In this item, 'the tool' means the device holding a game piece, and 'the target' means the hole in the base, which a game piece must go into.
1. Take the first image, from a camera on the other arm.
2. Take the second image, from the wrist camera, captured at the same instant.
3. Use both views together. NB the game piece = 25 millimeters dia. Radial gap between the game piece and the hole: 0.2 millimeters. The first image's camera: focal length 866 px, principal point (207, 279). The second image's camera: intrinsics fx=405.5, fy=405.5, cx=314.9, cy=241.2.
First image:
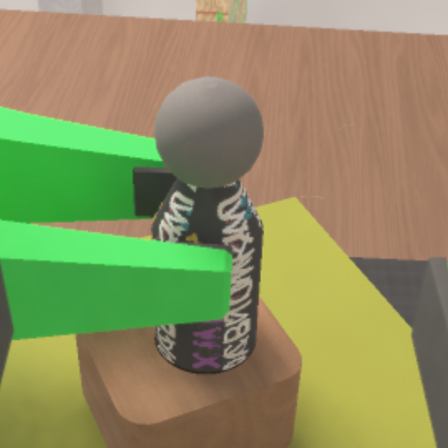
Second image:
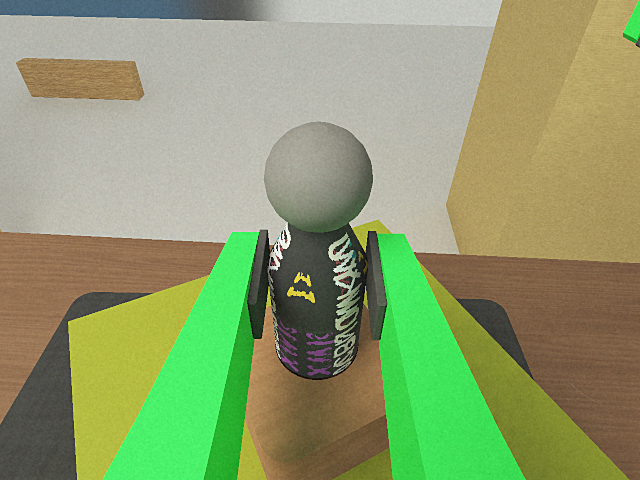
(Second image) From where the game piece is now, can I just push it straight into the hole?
Yes. It's lined up and straight, so guide it straight in.
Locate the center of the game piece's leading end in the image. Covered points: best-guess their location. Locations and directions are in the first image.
(205, 336)
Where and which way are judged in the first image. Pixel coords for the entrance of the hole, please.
(205, 336)
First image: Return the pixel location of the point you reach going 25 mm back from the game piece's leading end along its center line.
(207, 259)
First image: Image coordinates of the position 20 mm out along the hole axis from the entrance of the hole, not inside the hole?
(206, 276)
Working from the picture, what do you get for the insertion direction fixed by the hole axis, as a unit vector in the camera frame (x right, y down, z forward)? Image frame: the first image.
[-0.01, 0.75, 0.66]
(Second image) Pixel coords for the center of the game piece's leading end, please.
(316, 341)
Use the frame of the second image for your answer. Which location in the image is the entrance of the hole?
(316, 341)
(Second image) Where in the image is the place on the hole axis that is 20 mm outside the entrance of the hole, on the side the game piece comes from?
(317, 299)
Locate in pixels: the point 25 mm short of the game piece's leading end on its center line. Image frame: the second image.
(317, 286)
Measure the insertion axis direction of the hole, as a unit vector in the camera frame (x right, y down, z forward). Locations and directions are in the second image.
[0.00, 0.74, 0.67]
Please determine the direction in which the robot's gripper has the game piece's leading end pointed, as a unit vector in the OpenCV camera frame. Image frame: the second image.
[0.00, 0.74, 0.67]
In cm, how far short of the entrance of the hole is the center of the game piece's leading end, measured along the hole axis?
0.02 cm
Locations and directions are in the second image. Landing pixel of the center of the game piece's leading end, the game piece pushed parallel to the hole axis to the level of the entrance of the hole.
(316, 341)
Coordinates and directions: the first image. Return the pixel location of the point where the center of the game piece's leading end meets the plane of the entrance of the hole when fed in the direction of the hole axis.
(205, 336)
